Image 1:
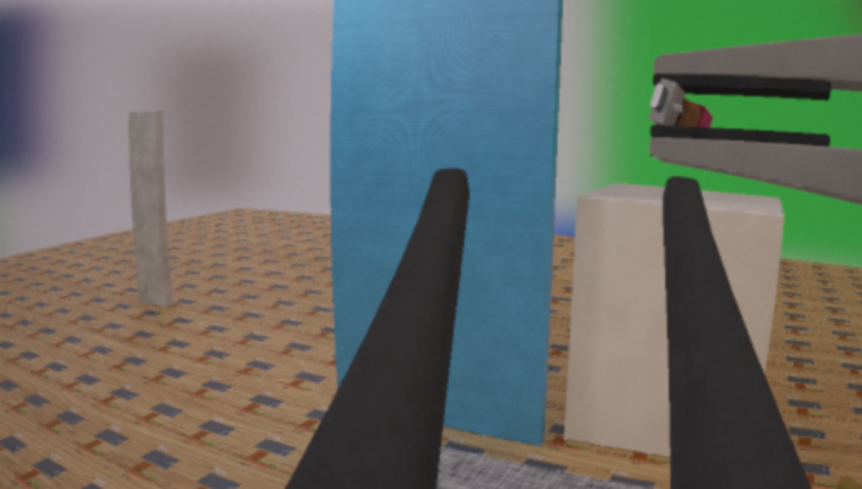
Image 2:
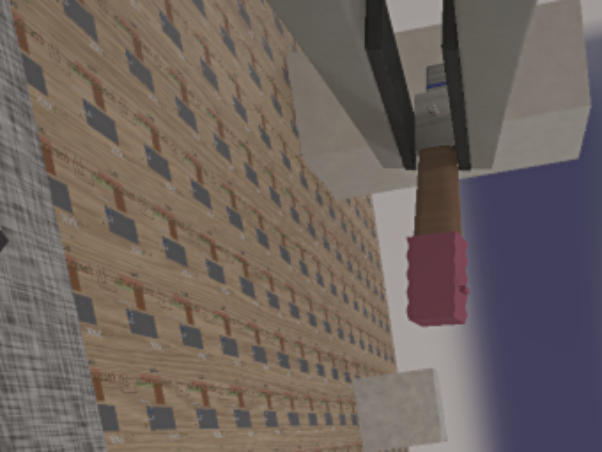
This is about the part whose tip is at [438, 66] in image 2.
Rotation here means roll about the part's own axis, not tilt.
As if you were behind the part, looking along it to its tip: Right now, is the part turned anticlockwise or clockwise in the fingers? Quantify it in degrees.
16° anticlockwise
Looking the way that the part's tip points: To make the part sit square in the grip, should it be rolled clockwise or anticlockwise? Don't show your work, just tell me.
Clockwise
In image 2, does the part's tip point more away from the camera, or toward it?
Away
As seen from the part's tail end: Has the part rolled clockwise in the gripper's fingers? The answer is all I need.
No
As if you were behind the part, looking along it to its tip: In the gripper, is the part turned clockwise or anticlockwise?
Anticlockwise
